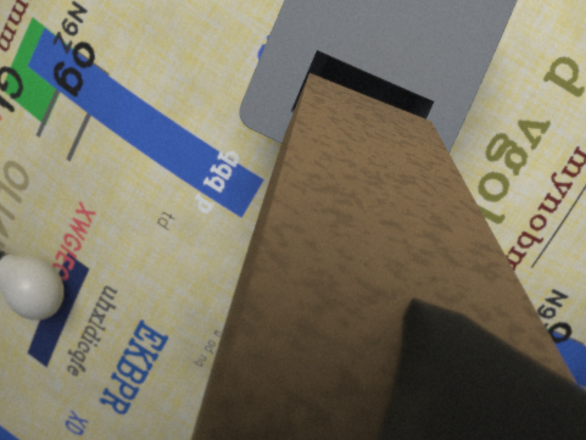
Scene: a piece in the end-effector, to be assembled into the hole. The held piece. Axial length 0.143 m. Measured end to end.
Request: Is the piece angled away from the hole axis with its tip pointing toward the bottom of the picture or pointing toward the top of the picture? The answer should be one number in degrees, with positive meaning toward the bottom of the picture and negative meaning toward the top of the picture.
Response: -5
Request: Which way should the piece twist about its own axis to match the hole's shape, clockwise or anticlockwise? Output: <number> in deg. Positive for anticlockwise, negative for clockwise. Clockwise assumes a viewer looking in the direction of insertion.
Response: -1
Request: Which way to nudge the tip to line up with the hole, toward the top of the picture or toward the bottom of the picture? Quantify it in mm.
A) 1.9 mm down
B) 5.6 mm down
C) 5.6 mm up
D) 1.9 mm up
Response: C
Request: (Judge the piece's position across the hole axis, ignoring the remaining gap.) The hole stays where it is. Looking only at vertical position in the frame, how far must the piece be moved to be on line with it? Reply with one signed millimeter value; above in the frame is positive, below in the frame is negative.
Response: +5.6 mm
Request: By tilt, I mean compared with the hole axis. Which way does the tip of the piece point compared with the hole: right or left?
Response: Left
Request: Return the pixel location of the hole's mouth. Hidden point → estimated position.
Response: [361, 106]
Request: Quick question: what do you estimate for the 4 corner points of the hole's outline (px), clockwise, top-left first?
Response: [316, 49], [434, 101], [406, 162], [290, 111]
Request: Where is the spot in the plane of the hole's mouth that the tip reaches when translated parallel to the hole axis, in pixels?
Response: [359, 124]
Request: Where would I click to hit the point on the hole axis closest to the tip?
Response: [360, 110]
